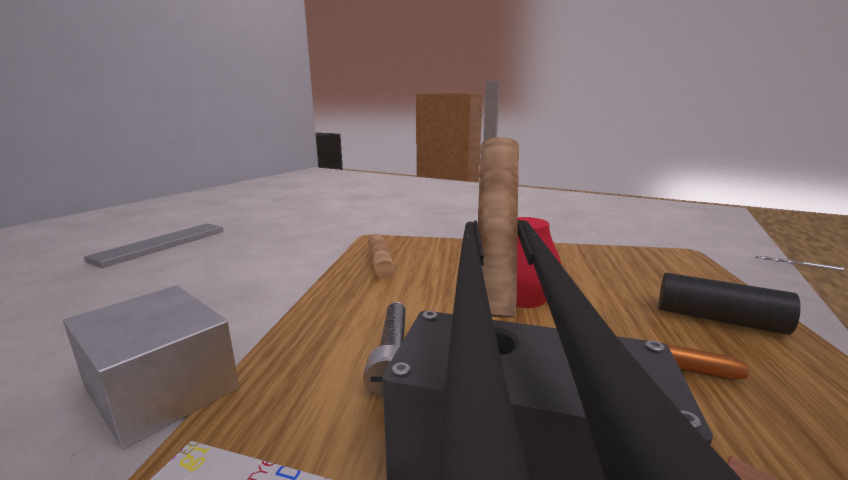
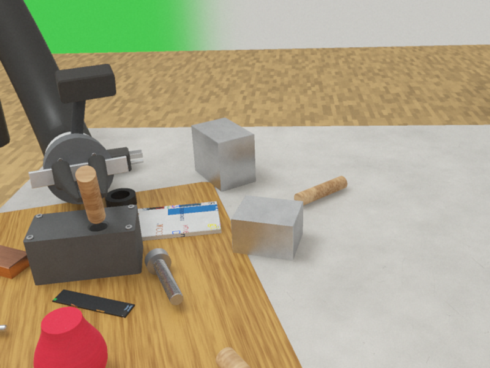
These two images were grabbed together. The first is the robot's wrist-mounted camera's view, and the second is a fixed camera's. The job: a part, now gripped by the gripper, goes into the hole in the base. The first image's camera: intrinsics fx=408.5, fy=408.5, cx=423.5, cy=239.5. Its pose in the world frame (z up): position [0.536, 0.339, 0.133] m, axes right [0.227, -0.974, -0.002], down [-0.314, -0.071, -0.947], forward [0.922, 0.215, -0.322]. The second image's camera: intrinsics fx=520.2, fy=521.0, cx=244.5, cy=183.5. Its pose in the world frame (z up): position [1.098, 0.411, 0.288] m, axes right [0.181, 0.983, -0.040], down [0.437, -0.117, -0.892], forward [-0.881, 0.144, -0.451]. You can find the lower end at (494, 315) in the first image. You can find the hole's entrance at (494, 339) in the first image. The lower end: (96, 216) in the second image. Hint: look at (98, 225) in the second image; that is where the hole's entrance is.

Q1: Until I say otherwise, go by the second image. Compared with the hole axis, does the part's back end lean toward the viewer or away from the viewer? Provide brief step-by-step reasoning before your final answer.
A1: If it were straight, the part would be seen about 62° from end-on
It's seen about 30° from end-on
Its back end leans 62 - 30 = 32° toward the viewer, so its lower end points away from the viewer
Answer: toward
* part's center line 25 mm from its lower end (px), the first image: (496, 250)
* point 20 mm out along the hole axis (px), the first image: (497, 292)
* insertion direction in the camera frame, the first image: [0.00, 0.95, 0.32]
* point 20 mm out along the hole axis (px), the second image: (94, 206)
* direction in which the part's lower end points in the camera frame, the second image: [-0.11, 0.53, 0.84]
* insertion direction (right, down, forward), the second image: [0.04, 0.89, 0.45]
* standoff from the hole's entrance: 10.3 mm
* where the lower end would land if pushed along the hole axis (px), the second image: (98, 225)
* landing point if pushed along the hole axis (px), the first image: (493, 339)
